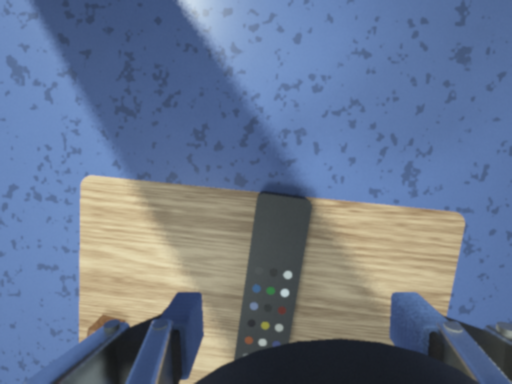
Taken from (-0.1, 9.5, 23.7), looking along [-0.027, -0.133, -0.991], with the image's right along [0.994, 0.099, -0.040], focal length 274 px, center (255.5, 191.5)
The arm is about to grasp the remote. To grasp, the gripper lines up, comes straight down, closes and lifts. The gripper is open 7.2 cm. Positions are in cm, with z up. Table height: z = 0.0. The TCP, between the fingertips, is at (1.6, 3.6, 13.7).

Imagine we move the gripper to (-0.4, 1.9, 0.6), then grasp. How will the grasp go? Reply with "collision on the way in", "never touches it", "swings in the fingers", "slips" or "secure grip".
collision on the way in
